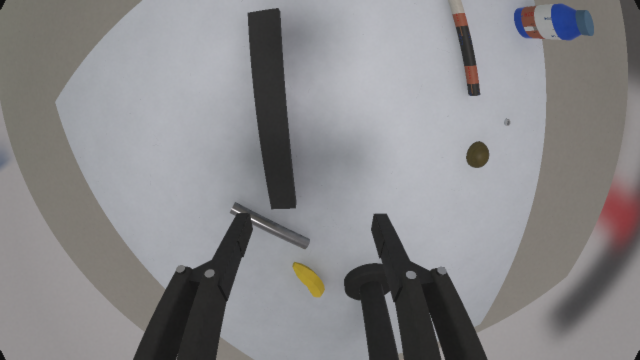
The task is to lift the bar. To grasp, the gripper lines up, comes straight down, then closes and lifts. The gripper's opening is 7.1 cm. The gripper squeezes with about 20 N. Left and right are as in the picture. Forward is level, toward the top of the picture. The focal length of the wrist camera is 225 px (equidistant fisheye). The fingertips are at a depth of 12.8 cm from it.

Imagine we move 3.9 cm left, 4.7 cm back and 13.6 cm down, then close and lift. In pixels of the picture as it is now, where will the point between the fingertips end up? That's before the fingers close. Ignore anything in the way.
(281, 183)

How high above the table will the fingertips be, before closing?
0.8 cm

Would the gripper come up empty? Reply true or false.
false

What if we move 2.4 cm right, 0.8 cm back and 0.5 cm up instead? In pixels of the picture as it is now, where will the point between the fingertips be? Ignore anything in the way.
(353, 237)

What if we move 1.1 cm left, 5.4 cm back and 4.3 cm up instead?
(294, 332)

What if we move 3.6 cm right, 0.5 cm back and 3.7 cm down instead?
(361, 195)

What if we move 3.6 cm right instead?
(373, 221)

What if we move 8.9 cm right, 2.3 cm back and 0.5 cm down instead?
(436, 238)

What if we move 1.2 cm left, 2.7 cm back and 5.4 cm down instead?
(298, 208)

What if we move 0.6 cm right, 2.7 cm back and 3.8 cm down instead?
(321, 220)

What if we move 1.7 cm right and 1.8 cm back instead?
(339, 245)
